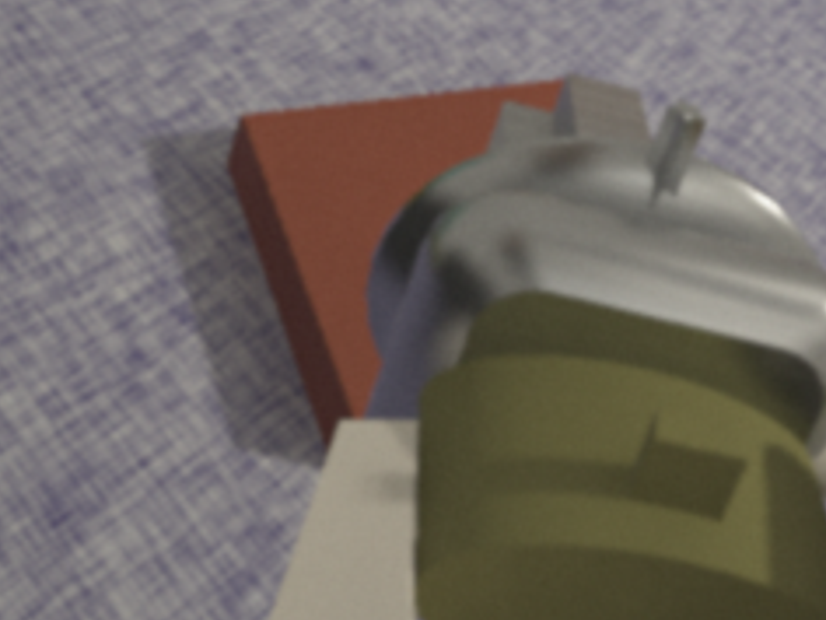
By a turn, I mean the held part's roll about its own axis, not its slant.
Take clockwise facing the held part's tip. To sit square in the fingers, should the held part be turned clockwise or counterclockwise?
clockwise

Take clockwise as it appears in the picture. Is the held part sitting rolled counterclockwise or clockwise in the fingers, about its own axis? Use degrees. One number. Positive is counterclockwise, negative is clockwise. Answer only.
-16.3

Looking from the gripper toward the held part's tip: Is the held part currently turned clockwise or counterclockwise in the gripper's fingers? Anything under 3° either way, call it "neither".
clockwise

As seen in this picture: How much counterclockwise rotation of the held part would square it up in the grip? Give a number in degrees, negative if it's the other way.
16.3
